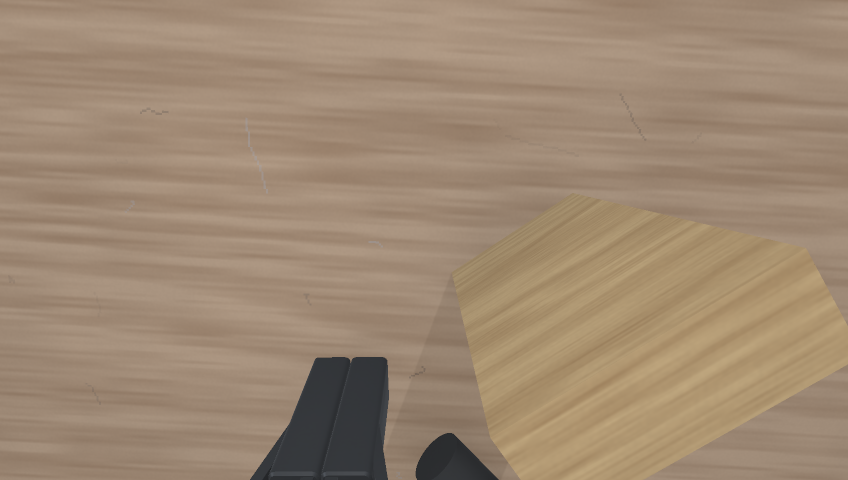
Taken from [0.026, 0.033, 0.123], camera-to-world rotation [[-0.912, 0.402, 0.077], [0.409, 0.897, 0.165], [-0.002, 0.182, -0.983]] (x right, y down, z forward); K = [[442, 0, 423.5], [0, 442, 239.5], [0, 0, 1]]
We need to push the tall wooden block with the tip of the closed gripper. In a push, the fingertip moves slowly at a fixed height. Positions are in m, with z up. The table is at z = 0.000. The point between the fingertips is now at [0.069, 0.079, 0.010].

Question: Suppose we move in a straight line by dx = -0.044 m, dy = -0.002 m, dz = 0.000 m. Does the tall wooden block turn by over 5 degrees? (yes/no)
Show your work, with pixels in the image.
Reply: The push goes from [352, 379] to [496, 309].
In the image, it goes mostly right.
The center of mass is at [567, 295]. Projected to the push's height, it's at [533, 262].
The push's line passes below the center of mass.
Pushing right, below the center of mass, turns it counterclockwise.
Answer: yes
